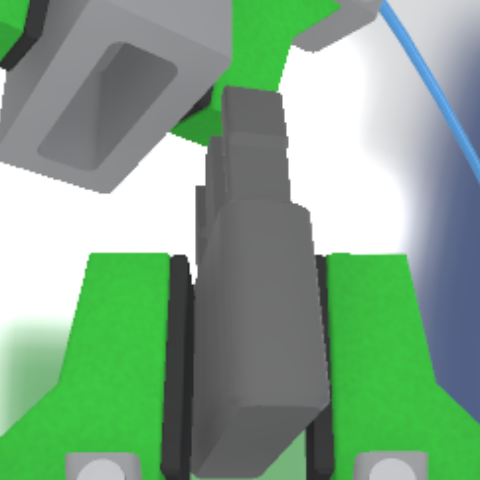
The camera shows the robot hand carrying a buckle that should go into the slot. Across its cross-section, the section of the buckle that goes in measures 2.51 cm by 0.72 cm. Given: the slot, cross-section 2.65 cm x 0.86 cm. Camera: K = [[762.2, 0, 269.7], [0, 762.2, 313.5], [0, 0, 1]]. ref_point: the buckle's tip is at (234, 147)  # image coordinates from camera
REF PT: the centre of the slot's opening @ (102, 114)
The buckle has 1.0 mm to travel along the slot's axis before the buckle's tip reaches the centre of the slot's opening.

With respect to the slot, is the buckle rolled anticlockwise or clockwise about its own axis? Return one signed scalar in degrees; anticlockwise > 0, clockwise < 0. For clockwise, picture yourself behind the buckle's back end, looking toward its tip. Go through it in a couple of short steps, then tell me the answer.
Across its tip, its midline runs from (207, 144) to (260, 150)
Matched to the slot, that would run from (210, 138) to (256, 156)
So it's rolled about 20° anticlockwise
Answer: 20

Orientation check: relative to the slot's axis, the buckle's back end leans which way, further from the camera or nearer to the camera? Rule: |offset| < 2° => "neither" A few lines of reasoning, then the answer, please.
If it were straight, the buckle would be seen about 55° from end-on
It's seen about 52° from end-on
Its back end leans 55 - 52 = 3° nearer to the camera, so its tip points further from the camera
Answer: Nearer

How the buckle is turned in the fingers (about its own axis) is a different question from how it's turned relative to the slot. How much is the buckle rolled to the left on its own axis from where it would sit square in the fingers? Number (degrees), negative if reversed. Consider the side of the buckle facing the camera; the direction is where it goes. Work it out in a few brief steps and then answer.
Across its tip, its midline runs from (207, 144) to (260, 150)
Square in the fingers, that would run from (207, 148) to (261, 146)
So it's rolled about 13° to the right
Answer: -13

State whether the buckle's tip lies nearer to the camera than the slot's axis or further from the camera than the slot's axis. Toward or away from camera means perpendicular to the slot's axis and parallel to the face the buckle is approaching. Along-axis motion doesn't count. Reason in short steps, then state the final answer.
Tip at (234, 147), slot at (102, 114)
Gap along the axis ≈ 1.0 mm
Pushed straight in, it lands at (234, 141)
Its miss has a component of 17.3 px further from the camera
Scale that way ≈ 4.69 px/mm
Offset = 17.3 / 4.69 = 3.7 mm
Answer: Further

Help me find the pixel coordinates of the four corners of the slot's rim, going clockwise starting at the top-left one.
(114, 37), (183, 67), (92, 173), (33, 154)

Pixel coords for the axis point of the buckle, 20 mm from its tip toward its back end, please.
(241, 279)

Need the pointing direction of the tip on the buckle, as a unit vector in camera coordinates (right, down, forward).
[-0.07, -0.90, 0.44]

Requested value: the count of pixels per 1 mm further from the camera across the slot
5.0

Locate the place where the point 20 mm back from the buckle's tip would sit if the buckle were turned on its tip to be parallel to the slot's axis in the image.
(234, 283)

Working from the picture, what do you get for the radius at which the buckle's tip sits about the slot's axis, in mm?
17.5
